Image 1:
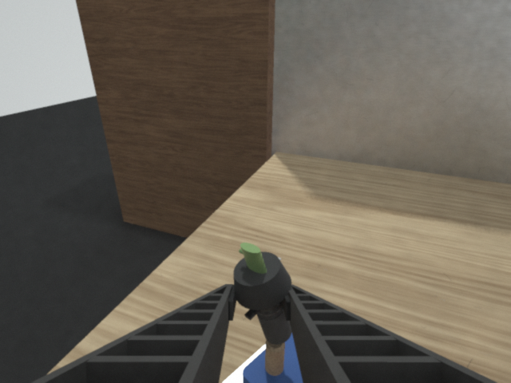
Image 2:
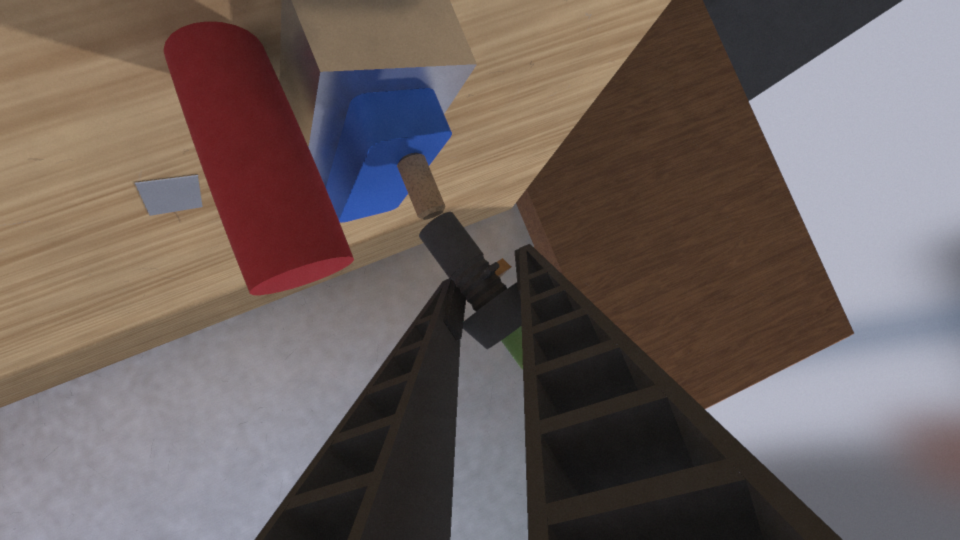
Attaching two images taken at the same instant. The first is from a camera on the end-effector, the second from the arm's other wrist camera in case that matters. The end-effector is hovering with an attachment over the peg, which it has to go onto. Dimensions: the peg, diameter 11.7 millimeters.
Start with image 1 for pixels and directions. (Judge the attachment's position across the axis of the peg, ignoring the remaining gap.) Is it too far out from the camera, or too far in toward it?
Too far out from the camera, 4.6 mm.
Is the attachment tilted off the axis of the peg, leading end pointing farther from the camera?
Yes
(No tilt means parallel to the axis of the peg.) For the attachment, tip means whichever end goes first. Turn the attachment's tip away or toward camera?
toward
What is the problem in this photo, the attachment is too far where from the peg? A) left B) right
B
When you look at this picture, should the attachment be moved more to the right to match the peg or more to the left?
left
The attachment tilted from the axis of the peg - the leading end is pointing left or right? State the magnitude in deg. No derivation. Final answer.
14° right
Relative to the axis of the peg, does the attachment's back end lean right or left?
Left
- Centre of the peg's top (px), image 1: (275, 341)
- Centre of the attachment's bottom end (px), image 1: (278, 332)
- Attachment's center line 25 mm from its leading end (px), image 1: (268, 303)
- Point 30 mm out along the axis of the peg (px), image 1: (276, 305)
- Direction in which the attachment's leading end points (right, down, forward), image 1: [0.25, 0.86, 0.45]
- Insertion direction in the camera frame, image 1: [0.00, 0.89, 0.45]
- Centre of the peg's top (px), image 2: (433, 215)
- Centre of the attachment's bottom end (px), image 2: (435, 224)
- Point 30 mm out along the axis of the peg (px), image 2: (462, 285)
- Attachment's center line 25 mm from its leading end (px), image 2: (472, 273)
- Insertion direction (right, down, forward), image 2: [-0.38, -0.92, 0.04]
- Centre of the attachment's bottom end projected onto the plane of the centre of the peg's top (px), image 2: (433, 217)
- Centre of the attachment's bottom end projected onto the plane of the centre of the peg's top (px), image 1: (278, 335)
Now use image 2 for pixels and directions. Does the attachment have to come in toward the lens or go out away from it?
in
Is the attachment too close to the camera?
No.
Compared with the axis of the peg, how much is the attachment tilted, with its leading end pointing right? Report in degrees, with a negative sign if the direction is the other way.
-14
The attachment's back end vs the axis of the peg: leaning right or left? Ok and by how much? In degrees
14° right
